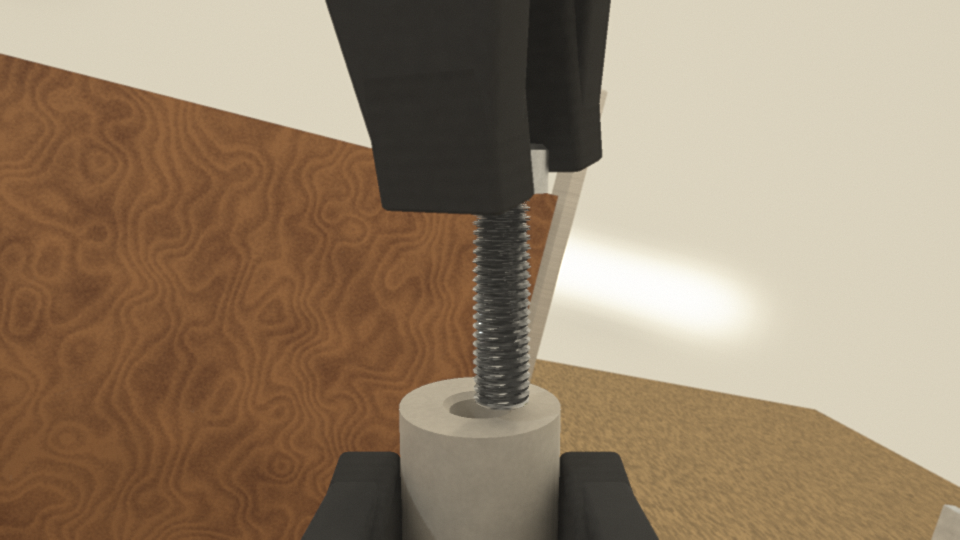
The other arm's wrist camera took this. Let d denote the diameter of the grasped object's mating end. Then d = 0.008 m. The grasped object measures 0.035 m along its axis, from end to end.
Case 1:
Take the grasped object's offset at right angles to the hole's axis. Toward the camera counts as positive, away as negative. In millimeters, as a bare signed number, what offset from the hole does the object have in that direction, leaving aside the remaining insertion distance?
4.2
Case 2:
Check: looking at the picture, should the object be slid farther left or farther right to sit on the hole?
Farther left
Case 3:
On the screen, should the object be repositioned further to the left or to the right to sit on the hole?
It should be repositioned further to the left.
